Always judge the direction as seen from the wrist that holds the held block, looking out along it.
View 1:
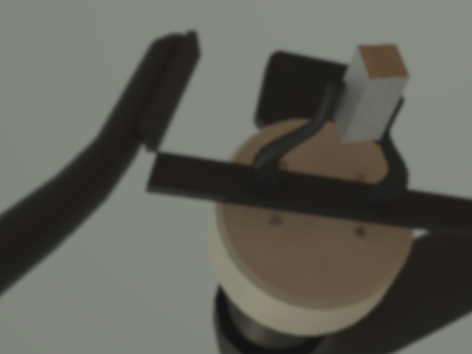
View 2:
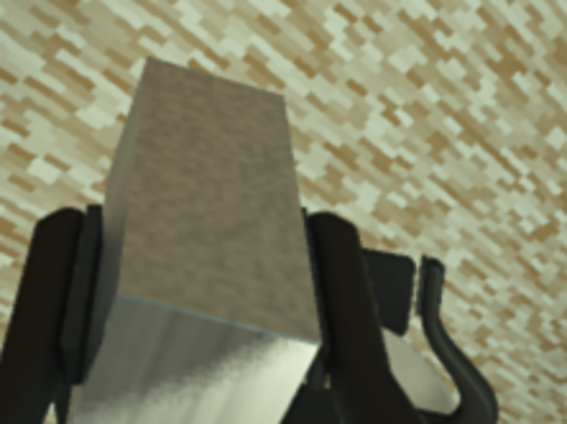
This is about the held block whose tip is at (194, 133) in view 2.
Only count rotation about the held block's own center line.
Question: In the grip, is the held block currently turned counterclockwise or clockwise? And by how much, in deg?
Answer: 17 deg clockwise

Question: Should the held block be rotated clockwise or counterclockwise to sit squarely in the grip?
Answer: counterclockwise
